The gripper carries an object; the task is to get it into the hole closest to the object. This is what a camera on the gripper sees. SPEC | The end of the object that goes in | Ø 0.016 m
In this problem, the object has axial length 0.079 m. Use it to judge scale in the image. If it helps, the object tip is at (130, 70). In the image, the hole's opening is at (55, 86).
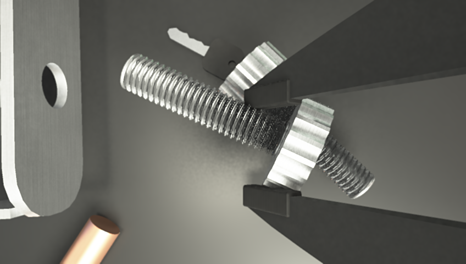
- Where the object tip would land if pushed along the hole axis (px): (67, 74)
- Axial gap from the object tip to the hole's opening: 26 mm

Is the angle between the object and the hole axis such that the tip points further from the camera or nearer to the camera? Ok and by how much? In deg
Further, 9.9°
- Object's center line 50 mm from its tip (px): (241, 121)
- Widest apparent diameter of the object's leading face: 35 px
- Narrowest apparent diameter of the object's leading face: 16 px

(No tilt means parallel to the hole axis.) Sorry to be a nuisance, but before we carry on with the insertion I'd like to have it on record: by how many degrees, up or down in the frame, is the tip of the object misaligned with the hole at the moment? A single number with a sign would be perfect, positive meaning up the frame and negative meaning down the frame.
+26.6°

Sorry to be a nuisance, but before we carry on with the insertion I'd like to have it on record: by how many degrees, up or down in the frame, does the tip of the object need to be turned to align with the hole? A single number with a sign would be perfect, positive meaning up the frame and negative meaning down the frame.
-26.6°
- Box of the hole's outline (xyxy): [41, 63, 67, 109]

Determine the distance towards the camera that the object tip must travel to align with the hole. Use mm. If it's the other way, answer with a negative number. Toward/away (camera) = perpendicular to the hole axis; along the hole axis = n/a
11

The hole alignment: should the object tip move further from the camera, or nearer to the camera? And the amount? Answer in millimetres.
Nearer, 11 mm

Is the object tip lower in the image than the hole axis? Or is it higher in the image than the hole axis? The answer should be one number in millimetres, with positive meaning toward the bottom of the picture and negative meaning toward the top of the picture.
-4

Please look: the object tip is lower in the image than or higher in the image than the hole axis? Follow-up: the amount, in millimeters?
Higher, 4 mm
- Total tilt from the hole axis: 28.2°
